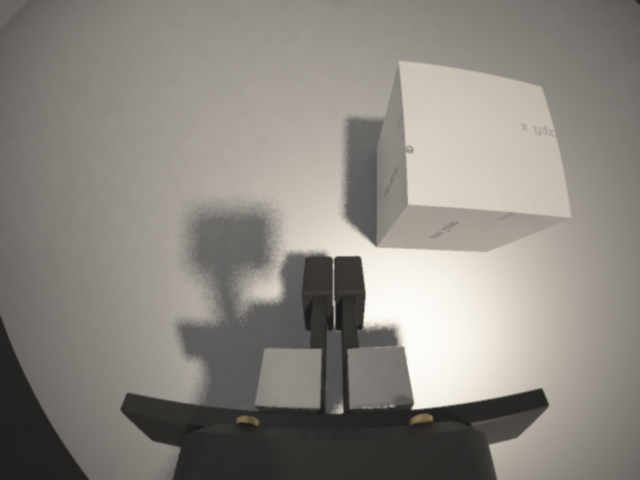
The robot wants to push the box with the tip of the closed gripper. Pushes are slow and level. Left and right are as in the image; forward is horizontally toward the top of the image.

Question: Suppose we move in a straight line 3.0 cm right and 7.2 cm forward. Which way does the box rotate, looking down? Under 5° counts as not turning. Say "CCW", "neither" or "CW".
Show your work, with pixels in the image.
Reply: The push goes from [333, 275] to [400, 104].
In the image, it goes mostly up.
The center of mass is at [455, 173]. Projected to the push's height, it's at [463, 164].
The push's line passes left of the center of mass.
Pushing up, left of the center of mass, turns it clockwise.
Answer: CW
